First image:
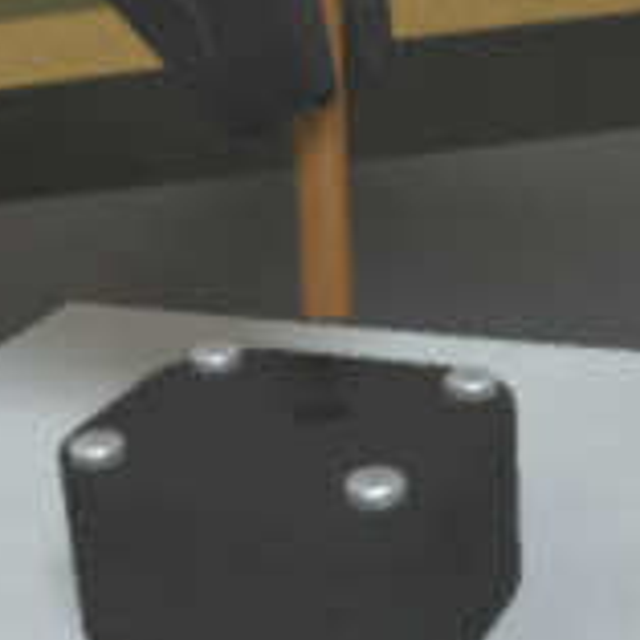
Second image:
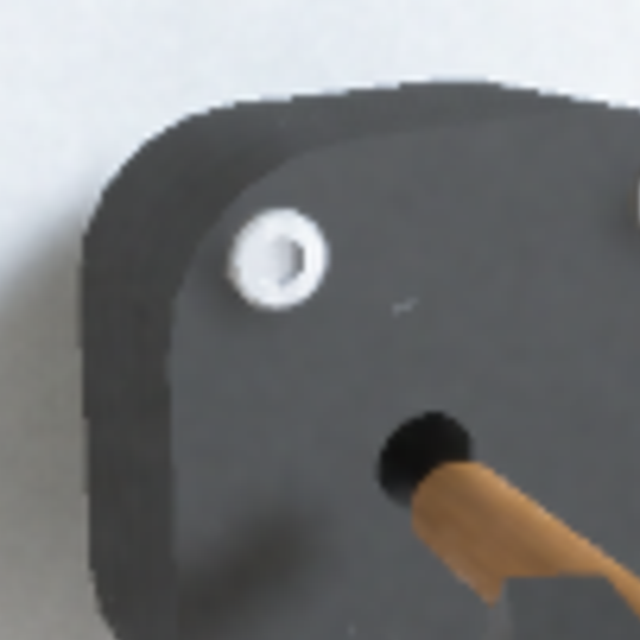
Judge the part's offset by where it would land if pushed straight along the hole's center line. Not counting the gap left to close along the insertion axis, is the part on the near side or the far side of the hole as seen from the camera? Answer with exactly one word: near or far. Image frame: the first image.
far
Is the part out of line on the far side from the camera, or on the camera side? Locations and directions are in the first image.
On the far side from the camera, 1.8 mm.
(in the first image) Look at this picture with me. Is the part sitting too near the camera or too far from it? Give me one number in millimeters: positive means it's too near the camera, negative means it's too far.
-1.8 mm
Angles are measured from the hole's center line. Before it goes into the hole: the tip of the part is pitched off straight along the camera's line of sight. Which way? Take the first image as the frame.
Toward the lens
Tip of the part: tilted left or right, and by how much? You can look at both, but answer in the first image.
Left by 3°
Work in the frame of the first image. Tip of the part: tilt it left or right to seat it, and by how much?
Right by 3°
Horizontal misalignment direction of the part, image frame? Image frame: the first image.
right
